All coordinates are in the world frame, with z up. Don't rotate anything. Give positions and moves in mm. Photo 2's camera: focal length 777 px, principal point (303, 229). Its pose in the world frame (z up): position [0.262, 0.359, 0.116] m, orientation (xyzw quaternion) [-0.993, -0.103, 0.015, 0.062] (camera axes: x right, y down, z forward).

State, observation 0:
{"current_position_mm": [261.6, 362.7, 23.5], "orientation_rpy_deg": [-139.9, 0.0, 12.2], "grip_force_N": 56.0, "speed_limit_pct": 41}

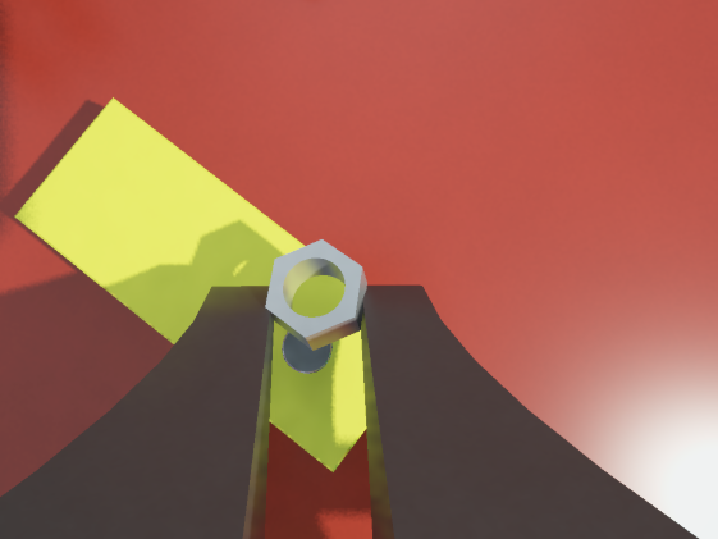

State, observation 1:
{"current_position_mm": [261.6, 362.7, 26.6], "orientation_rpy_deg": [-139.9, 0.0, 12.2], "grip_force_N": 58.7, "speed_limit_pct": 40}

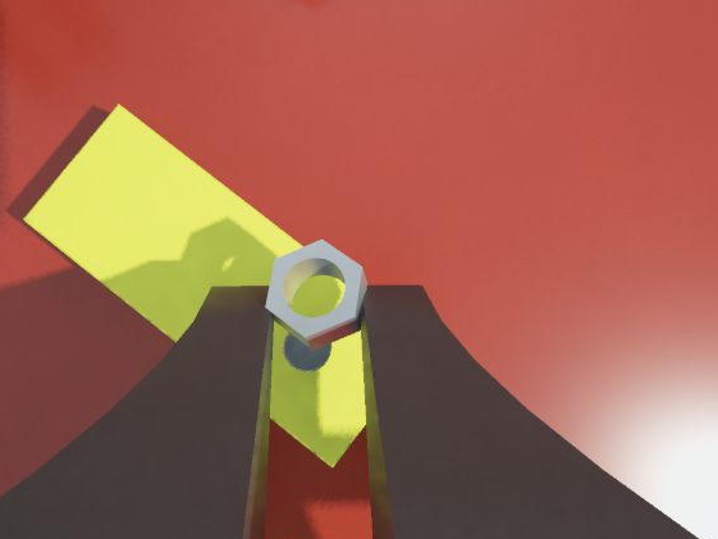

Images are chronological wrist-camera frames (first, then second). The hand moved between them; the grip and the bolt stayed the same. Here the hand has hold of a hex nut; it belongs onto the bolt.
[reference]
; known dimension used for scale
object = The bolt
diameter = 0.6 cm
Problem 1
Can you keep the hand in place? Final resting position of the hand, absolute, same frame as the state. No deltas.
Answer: [261.6, 362.7, 26.6]
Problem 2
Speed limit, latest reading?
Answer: 40%
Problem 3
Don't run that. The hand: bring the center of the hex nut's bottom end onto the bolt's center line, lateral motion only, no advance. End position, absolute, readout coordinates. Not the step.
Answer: [261.0, 357.4, 26.6]
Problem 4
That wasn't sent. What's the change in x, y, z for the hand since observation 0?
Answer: [0.0, 0.0, 3.1]
